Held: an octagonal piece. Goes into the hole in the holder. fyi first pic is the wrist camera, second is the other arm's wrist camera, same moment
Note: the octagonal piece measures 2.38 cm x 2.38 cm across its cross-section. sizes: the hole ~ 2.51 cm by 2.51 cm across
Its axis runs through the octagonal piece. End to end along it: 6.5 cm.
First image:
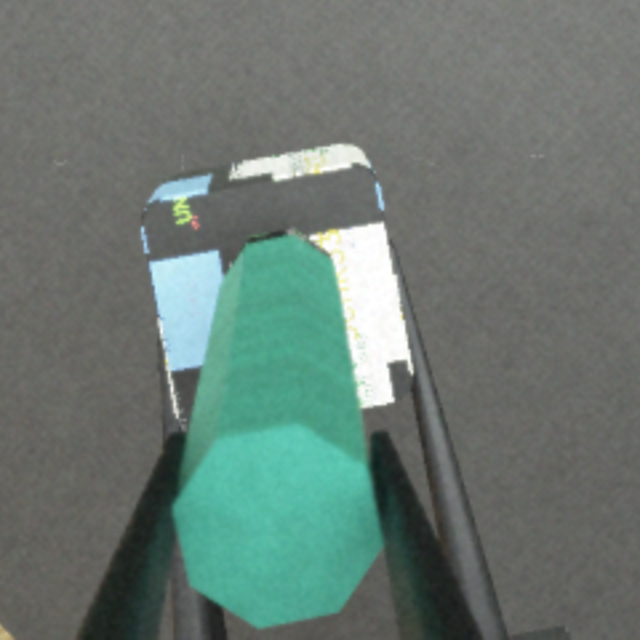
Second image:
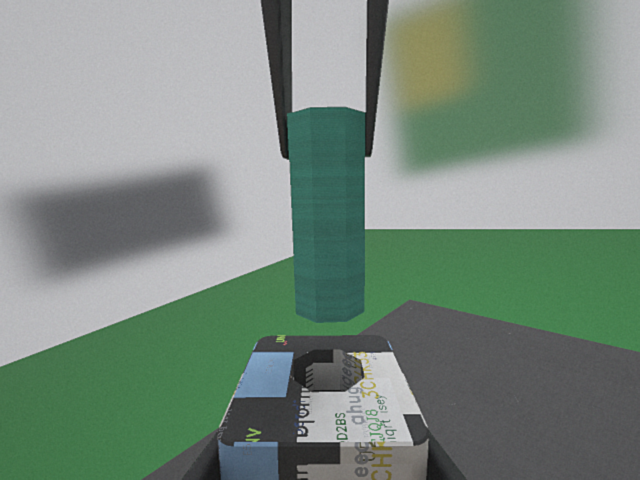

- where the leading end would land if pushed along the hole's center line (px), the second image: (329, 359)
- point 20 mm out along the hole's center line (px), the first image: (282, 323)
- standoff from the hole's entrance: 2.0 cm
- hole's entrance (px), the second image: (327, 368)
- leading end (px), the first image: (282, 295)
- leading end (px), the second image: (329, 307)
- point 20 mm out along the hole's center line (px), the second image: (327, 314)
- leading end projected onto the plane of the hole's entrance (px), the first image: (281, 261)
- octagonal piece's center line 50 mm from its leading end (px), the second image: (326, 164)
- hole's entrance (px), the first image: (282, 285)
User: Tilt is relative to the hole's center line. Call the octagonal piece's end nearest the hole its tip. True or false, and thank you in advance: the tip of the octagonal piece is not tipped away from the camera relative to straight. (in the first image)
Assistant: True
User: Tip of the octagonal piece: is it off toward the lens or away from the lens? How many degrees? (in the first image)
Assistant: Toward the lens, 2°
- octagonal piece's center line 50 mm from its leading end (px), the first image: (279, 448)
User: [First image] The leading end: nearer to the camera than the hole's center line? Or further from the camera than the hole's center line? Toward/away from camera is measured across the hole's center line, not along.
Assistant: nearer
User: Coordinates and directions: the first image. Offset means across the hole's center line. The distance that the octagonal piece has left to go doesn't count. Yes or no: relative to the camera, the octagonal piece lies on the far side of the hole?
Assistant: No
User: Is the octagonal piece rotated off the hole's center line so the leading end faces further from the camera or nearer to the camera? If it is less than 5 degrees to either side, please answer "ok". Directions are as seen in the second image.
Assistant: ok
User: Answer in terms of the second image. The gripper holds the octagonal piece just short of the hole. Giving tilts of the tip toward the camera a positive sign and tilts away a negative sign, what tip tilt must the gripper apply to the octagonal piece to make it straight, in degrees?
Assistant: +2°
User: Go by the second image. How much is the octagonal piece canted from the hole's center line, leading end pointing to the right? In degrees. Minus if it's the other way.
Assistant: 1
